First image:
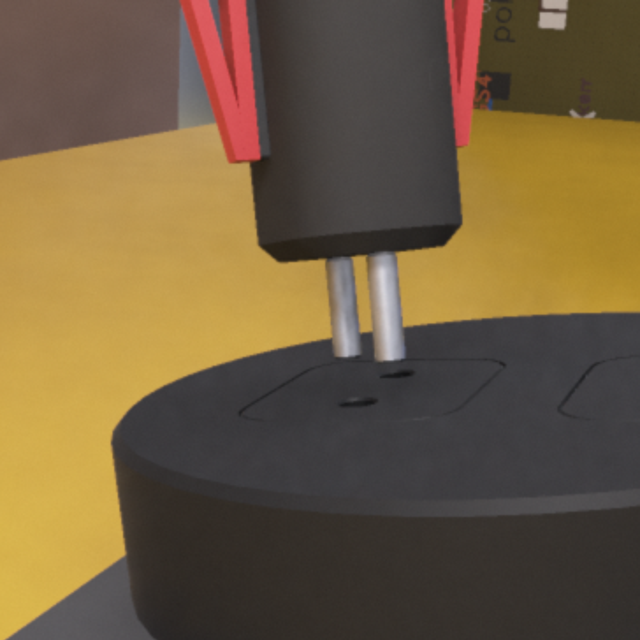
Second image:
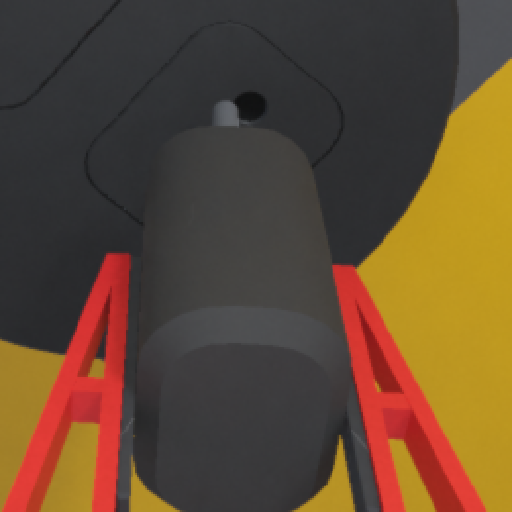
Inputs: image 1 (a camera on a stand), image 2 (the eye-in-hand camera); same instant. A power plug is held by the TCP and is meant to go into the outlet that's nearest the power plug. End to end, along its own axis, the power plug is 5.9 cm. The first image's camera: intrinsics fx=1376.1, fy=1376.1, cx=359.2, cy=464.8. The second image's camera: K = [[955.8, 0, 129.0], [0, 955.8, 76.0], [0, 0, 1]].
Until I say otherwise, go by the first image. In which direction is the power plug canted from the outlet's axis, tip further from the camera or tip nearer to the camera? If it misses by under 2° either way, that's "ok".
Nearer
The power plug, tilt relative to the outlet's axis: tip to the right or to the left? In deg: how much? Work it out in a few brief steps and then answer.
Tip at (368, 360)
50 mm back along its center line: (336, 15)
If it were straight, that would be at (339, 9)
The difference has a component of 3.7 px to the left
At about 7.04 px/mm, that's 3.7 / 7.04 = 0.5 mm
Its tail end leans asin(0.5 / 50) = 1° that way, so its tip points to the right
Answer: Right, 1°
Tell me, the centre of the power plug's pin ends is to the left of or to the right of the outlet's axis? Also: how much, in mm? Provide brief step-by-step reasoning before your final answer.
Tip at (368, 360), outlet at (377, 387)
Gap along the axis ≈ 4.2 mm
Pushed straight in, it lands at (370, 388)
Its miss has a component of 6.8 px to the left
Scale that way ≈ 6.65 px/mm
Offset = 6.8 / 6.65 = 1.0 mm
Answer: Left, 1.0 mm
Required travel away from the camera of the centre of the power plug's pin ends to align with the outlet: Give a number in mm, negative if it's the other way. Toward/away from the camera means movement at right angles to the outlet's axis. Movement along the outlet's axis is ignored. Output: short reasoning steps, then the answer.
The first image: tip at (368, 360), outlet at (377, 387)
The second image: tip at (220, 157), outlet at (213, 145)
Let g be the gap along the axis, d the offset away from the first image's camera, and s the offset to the right in the first image
s ≈ -1.0 mm
In the first image it looks 4.1 mm out along the axis: 0.98 g + 0.21 d = 4.1
In the second image it looks 2.3 mm out along the axis: 0.46 g + 0.76 d - 0.46 s = 2.3
Solving: g = 4.2 mm, d = -0.1 mm
Answer: 0.1
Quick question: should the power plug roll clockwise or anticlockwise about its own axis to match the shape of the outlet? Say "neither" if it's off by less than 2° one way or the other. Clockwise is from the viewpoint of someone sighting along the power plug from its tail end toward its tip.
Clockwise
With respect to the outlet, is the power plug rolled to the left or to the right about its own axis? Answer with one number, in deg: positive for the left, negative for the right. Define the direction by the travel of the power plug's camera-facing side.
-39
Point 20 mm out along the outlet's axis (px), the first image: (366, 254)
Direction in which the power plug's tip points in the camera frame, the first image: [0.09, 0.99, 0.14]
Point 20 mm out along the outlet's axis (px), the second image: (222, 202)
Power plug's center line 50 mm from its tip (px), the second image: (235, 379)
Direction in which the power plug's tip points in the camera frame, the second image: [0.04, -0.50, 0.87]
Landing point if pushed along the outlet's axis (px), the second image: (218, 145)
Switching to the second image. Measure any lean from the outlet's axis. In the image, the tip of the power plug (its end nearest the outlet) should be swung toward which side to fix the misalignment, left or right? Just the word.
left
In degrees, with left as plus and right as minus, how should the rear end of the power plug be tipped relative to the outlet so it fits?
-3°
